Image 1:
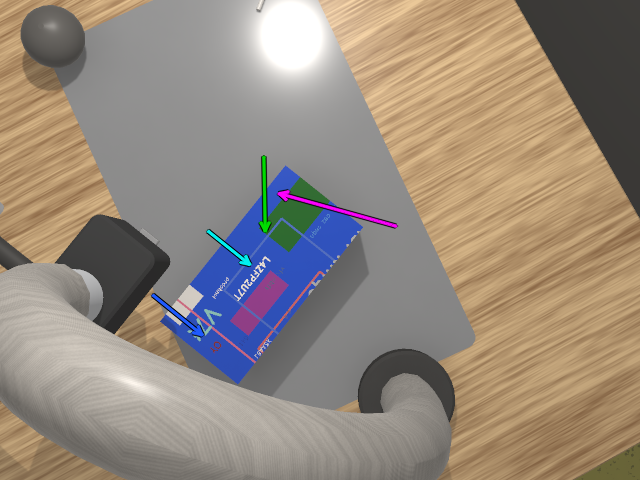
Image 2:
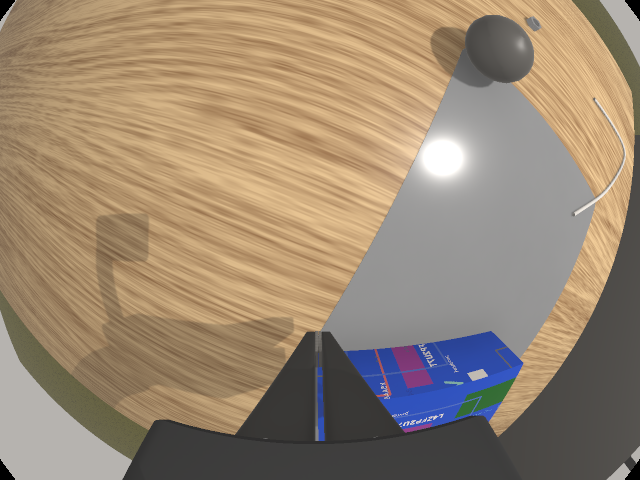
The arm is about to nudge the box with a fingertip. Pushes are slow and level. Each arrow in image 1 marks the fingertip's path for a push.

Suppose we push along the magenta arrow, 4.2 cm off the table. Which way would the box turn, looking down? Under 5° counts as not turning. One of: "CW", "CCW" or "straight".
CCW
